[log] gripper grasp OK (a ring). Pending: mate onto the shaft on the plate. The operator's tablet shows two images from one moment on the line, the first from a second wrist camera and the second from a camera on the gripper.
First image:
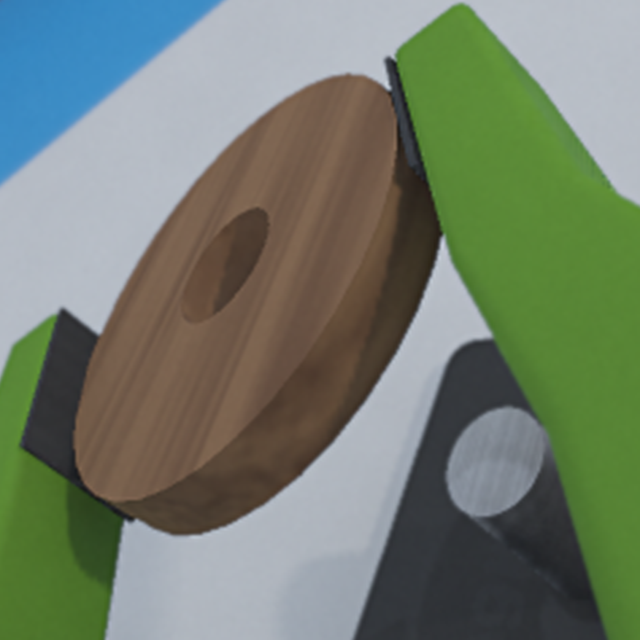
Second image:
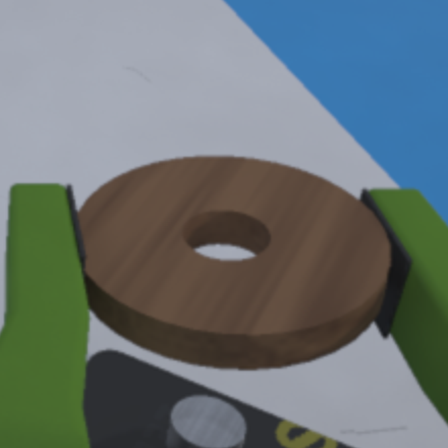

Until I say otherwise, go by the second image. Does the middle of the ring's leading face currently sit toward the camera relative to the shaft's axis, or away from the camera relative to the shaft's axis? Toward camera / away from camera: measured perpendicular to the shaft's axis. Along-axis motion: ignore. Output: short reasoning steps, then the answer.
The second image: leading end at (223, 269), shaft at (208, 421)
The first image: leading end at (275, 300), shaft at (494, 460)
Let g be the gap along the axis, d the offset away from the second image's camera, and s the offset to the right in the second image
s ≈ -2.5 mm
In the second image it looks 22.0 mm out along the axis: 0.73 g + 0.68 d + 0.01 s = 22.0
In the first image it looks 2.3 mm across the axis (down is positive): -0.74 d - 0.67 s = 2.3
Solving: g = 31.0 mm, d = -0.8 mm
Answer: toward
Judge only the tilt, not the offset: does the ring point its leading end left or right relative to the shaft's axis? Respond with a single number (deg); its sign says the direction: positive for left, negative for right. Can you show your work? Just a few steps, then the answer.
Leading end at (223, 269)
10 mm back along its center line: (227, 213)
If it were straight, that would be at (234, 213)
The difference has a component of 7.0 px left
At about 7.29 px/mm, that's 7.0 / 7.29 = 1.0 mm
Its tail end leans asin(1.0 / 10) = 6° that way, so its leading end points right
Answer: -6
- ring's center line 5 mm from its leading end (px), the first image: (235, 271)
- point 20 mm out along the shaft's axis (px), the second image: (228, 326)
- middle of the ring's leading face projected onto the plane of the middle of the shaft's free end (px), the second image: (192, 421)
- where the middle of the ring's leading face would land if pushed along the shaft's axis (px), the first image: (473, 472)
